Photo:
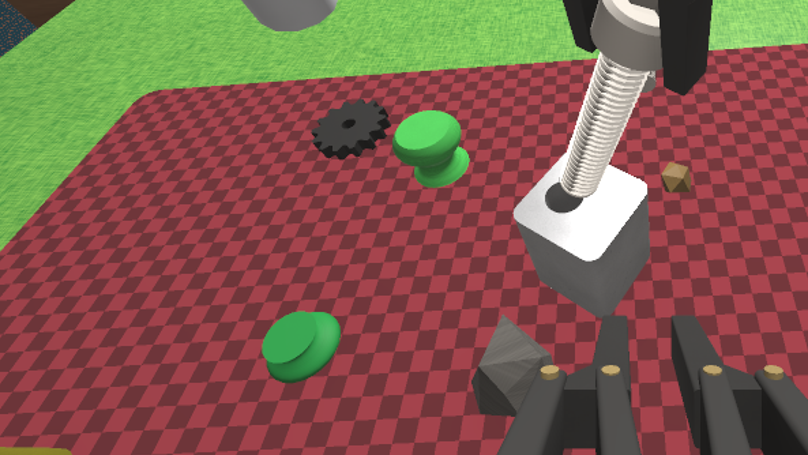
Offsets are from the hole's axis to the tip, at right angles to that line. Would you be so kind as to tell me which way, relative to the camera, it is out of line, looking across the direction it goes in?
Toward the camera

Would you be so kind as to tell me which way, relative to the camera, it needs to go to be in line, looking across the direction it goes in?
Away from the camera

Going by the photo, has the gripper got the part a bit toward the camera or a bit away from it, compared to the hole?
A bit toward the camera, 6 mm.

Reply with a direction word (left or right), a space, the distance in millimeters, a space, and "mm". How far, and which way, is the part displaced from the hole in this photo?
right 9 mm

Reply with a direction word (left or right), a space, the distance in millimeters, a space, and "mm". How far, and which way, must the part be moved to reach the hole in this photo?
left 9 mm

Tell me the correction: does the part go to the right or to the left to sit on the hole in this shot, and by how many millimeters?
To the left, 9 millimeters

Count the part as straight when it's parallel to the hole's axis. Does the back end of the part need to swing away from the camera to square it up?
Yes

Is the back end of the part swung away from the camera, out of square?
No

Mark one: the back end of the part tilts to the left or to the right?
right

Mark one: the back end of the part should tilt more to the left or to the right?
left

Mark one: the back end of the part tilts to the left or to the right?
right
